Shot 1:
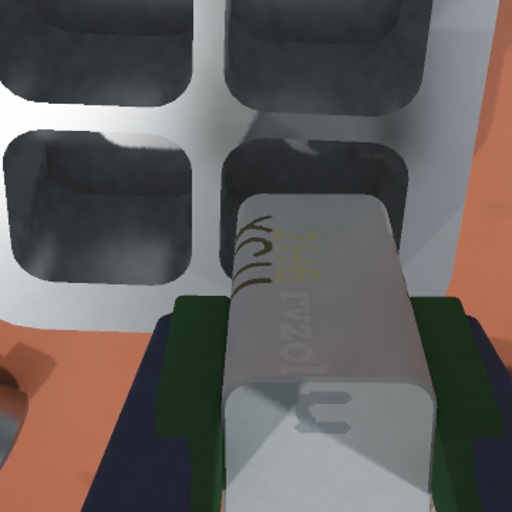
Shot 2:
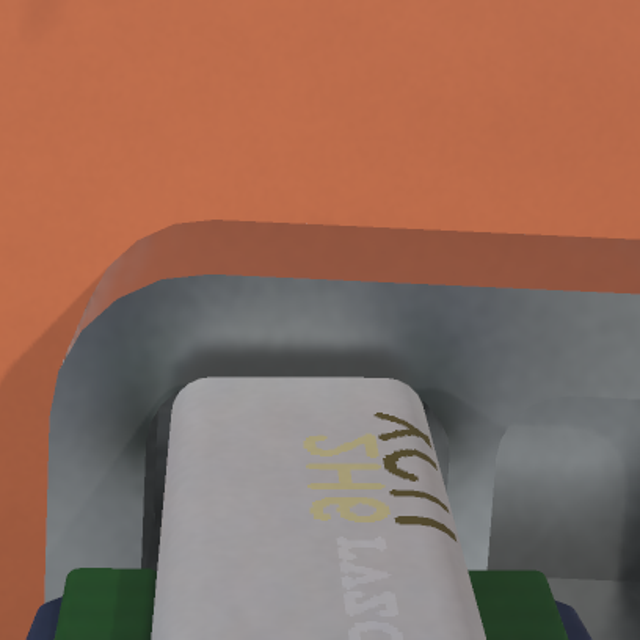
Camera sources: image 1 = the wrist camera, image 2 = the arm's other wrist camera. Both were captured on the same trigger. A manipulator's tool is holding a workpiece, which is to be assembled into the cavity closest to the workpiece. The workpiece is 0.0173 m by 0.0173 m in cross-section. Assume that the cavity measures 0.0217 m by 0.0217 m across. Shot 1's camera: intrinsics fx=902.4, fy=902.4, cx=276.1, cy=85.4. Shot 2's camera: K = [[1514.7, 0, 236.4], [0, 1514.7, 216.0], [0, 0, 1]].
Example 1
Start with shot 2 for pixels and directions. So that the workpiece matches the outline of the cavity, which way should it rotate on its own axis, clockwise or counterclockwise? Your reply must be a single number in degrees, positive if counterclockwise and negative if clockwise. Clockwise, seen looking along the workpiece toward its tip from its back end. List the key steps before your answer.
Across its tip, its midline runs from (172, 488) to (419, 489)
Matched to the cavity, that would run from (172, 483) to (419, 493)
So it's rolled about 2° counterclockwise
Final answer: -2
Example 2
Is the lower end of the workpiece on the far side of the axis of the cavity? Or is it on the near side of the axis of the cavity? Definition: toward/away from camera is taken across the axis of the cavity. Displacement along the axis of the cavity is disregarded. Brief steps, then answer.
Shot 2: tip at (295, 488), cavity at (293, 529)
Shot 1: tip at (311, 259), cavity at (311, 219)
Let g be the gap along the axis, d the offset away from shot 2's camera, and s the offset to the right in shot 2
s ≈ 0.5 mm
In shot 2 it looks -2.8 mm out along the axis: 0.37 g + 0.93 d - 0.01 s = -2.8
In shot 1 it looks 4.7 mm out along the axis: 0.58 g - 0.81 d + 0.03 s = 4.7
Solving: g = 2.5 mm, d = -4.0 mm
Final answer: Near side
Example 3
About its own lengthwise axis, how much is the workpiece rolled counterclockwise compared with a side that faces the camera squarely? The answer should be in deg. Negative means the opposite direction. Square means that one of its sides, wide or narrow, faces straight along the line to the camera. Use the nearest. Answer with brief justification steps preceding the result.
Across its tip, its midline runs from (172, 488) to (419, 489)
Square to the camera, that would run from (172, 497) to (419, 479)
So it's rolled about 5° clockwise
Final answer: -5
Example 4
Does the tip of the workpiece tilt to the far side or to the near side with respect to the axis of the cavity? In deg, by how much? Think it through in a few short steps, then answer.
If it were straight, the workpiece would be seen about 20° from end-on
It's seen about 29° from end-on
Its back end leans 29 - 20 = 9° to the far side, so its tip points to the near side
Final answer: 9° to the near side
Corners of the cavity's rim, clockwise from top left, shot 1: (222, 136), (413, 144), (393, 294), (218, 288)
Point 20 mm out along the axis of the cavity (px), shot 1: (319, 337)
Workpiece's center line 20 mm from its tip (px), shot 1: (319, 362)
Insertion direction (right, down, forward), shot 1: [0.00, -0.46, 0.89]
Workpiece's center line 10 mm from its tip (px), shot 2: (301, 564)
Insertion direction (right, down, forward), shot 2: [0.00, -0.17, 0.99]
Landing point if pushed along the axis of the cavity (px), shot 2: (294, 476)
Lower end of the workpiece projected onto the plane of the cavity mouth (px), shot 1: (310, 246)
